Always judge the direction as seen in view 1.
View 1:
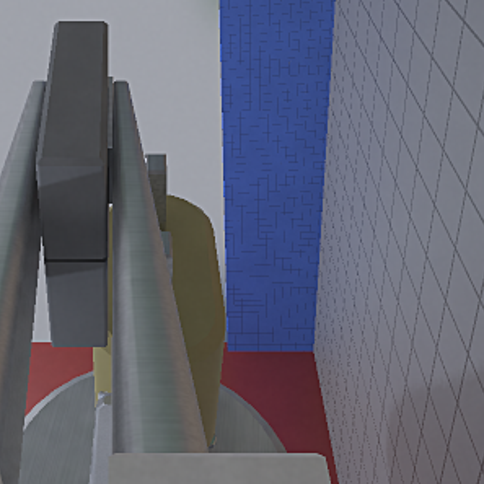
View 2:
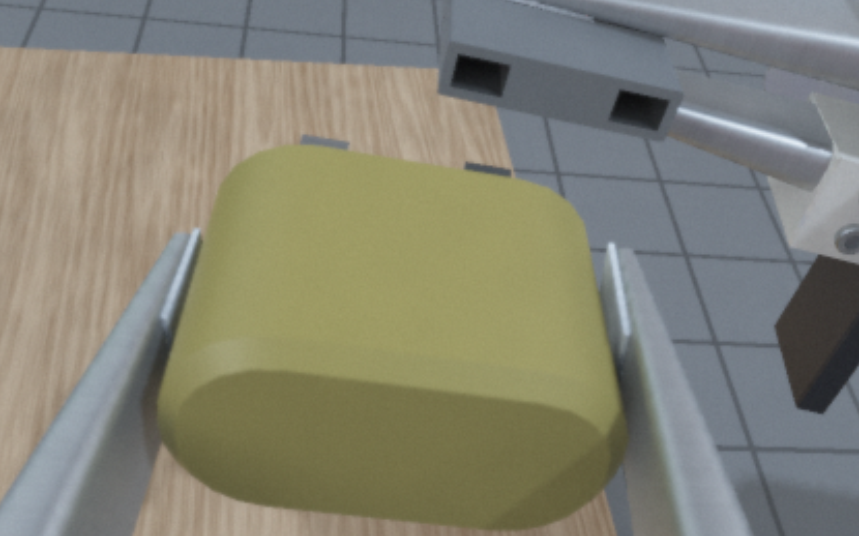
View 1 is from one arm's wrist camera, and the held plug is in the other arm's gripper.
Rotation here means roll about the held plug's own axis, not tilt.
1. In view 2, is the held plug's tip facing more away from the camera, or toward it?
Away
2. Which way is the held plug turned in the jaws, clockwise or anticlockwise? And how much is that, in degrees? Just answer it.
10 degrees anticlockwise
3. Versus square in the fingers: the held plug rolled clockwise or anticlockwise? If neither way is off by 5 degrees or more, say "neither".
Anticlockwise
